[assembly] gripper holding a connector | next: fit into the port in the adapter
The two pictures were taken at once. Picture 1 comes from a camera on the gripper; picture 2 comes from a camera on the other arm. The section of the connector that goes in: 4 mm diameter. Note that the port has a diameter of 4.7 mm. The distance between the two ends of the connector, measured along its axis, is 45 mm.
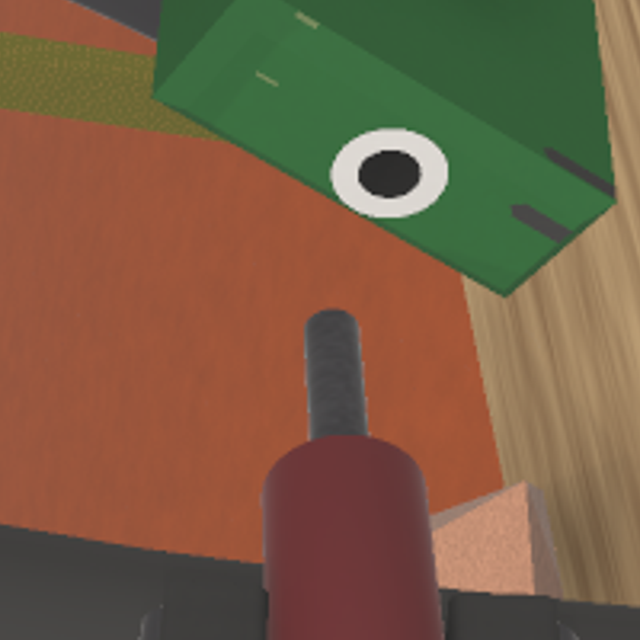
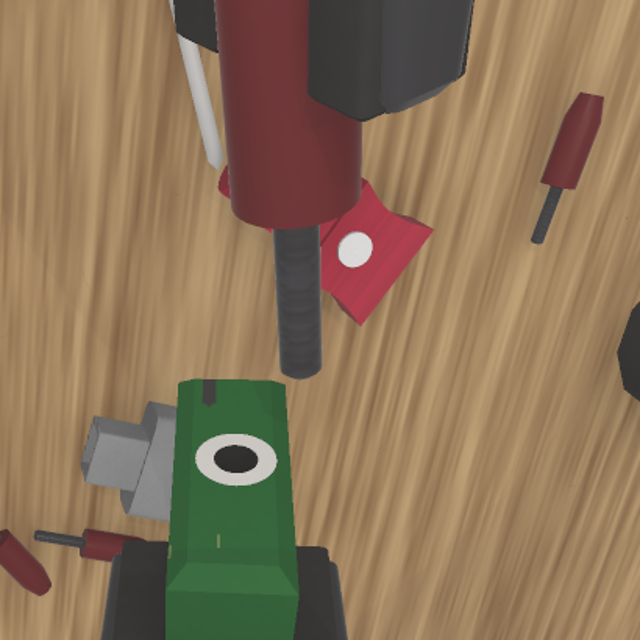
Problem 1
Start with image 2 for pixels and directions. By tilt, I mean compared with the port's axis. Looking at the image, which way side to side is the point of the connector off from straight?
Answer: Right

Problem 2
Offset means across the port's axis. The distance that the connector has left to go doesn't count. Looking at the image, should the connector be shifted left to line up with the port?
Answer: Yes
